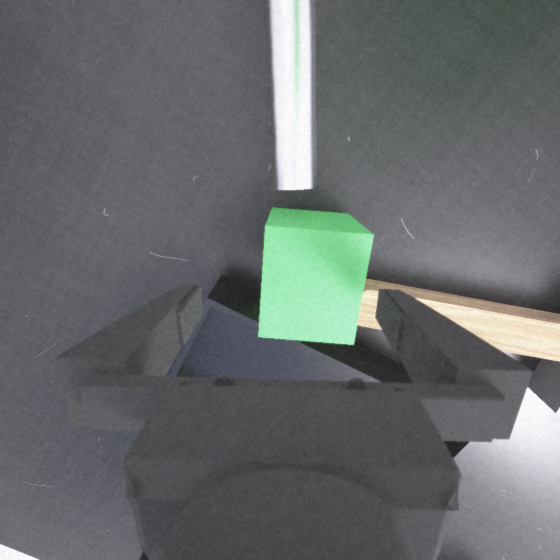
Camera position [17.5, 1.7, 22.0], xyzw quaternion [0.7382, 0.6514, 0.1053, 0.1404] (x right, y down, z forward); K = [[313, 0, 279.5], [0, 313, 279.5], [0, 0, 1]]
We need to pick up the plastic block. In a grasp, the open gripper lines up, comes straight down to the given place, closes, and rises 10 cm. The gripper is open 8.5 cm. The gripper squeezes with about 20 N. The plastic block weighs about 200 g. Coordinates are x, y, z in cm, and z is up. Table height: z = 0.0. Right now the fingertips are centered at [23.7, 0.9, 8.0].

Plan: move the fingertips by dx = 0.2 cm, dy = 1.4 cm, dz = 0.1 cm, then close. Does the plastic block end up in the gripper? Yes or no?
No

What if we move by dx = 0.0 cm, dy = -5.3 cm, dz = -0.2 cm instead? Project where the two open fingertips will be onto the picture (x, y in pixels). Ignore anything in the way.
[102, 308] and [269, 312]

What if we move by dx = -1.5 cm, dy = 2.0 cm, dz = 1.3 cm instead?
[231, 274] and [431, 279]

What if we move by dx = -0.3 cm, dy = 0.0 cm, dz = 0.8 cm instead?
[196, 299] and [380, 303]

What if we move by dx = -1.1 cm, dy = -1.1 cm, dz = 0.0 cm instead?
[175, 281] and [352, 285]

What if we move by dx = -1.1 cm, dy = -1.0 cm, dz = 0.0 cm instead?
[178, 280] and [355, 284]

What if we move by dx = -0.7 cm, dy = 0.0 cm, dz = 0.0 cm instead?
[199, 286] and [376, 290]

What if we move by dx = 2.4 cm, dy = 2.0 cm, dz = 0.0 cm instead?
[249, 338] and [417, 342]

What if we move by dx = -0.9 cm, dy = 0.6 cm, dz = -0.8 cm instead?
[213, 275] and [384, 279]
